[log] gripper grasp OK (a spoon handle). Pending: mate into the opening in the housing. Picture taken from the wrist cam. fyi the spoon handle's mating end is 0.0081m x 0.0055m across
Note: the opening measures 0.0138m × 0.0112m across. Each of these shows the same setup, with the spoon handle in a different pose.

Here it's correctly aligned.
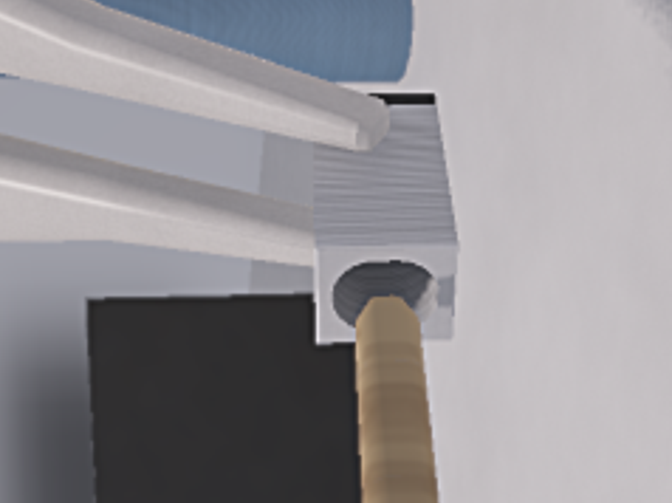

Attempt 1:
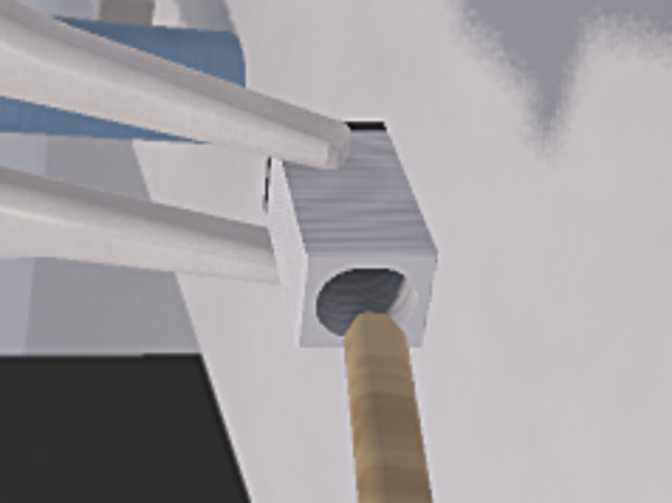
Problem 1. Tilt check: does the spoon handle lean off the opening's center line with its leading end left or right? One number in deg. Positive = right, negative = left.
5.9

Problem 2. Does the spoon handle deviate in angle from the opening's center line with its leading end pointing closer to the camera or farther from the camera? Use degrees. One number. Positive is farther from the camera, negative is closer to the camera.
2.0

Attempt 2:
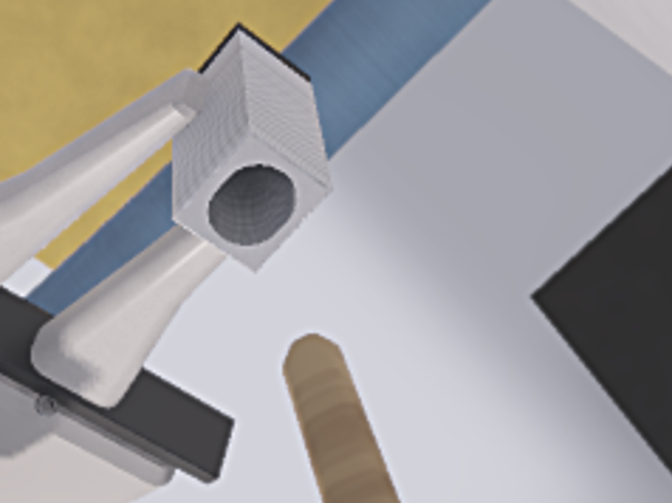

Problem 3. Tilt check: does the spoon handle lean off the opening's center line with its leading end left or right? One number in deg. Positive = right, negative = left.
-6.1

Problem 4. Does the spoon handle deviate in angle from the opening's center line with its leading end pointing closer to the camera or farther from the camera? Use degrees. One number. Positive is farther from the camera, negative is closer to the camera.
3.2
